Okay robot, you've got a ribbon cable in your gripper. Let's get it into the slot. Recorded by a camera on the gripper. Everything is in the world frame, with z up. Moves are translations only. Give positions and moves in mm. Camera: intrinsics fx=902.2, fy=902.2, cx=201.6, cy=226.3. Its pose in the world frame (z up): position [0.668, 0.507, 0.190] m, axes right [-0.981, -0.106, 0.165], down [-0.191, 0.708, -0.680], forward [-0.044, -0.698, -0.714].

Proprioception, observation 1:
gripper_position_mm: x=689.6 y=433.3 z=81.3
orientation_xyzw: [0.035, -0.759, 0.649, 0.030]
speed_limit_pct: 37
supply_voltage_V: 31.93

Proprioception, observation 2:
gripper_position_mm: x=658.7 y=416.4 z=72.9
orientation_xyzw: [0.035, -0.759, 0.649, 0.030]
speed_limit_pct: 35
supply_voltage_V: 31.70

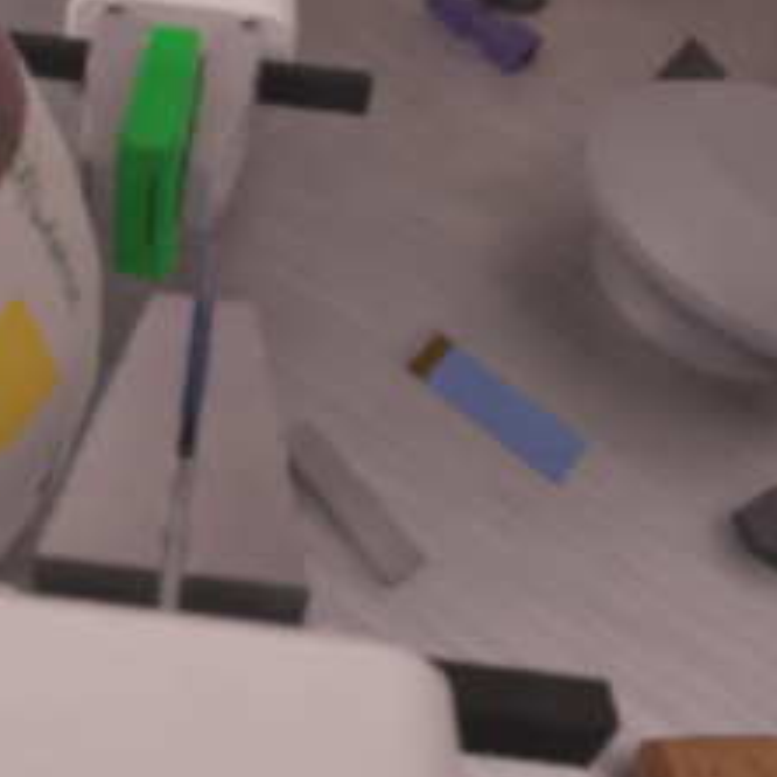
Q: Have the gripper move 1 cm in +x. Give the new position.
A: x=668.7 y=416.4 z=72.9

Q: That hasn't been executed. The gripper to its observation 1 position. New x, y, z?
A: x=689.6 y=433.3 z=81.3

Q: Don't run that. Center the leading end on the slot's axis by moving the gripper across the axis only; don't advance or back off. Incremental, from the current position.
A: x=12.1 y=1.2 z=-7.8
